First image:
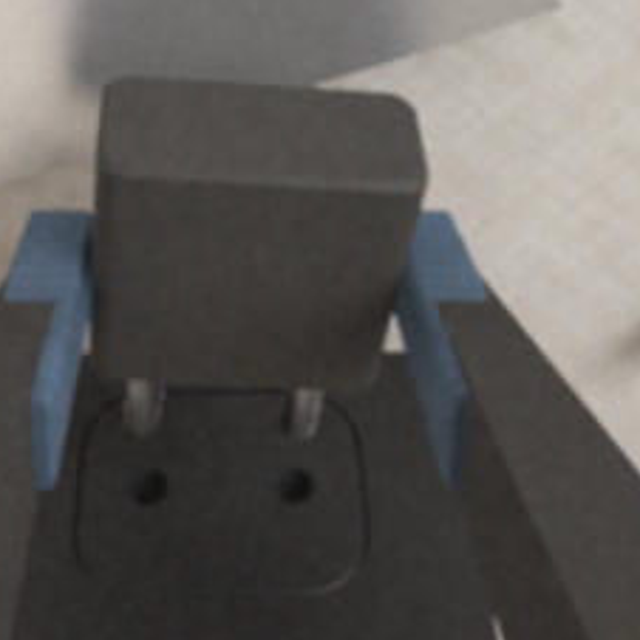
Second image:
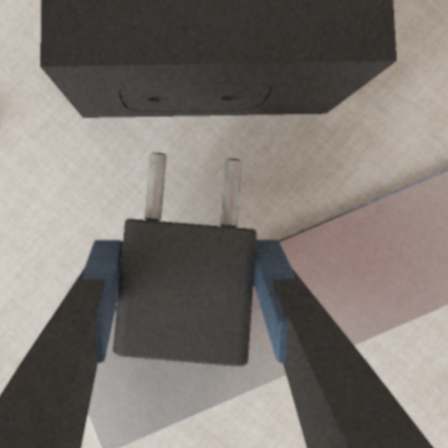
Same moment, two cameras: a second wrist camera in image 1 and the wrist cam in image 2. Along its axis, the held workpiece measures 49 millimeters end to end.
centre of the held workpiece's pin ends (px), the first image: (219, 424)
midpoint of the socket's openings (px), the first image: (220, 485)
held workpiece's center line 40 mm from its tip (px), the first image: (253, 192)
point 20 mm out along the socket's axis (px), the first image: (218, 392)
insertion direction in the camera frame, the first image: [0.02, 0.79, 0.62]
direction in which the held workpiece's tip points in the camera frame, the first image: [-0.08, 0.78, 0.62]
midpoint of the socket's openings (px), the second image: (194, 98)
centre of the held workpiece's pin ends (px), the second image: (195, 156)
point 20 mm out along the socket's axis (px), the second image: (196, 175)
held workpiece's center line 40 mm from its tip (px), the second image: (182, 317)
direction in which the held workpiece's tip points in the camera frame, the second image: [0.08, -0.99, 0.10]
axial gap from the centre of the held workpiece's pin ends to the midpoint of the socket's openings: 15.2 mm
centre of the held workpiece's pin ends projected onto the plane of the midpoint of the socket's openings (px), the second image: (194, 97)
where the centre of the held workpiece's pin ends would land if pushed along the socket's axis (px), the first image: (220, 494)

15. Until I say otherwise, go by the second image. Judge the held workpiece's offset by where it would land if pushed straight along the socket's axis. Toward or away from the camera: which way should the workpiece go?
Away from the camera

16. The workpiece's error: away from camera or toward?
Toward the camera.

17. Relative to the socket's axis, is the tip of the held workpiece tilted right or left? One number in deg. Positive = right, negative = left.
6

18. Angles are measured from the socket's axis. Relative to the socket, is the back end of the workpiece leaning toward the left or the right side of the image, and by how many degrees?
Toward the left side, 6 degrees
